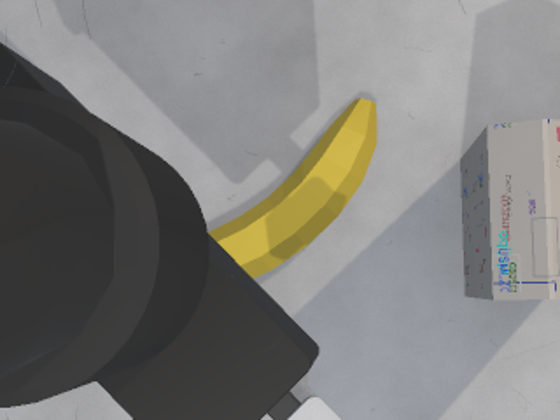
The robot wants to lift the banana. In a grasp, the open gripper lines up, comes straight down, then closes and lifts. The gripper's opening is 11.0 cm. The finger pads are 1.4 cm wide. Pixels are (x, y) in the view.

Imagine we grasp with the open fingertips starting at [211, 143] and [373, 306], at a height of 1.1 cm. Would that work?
Yes
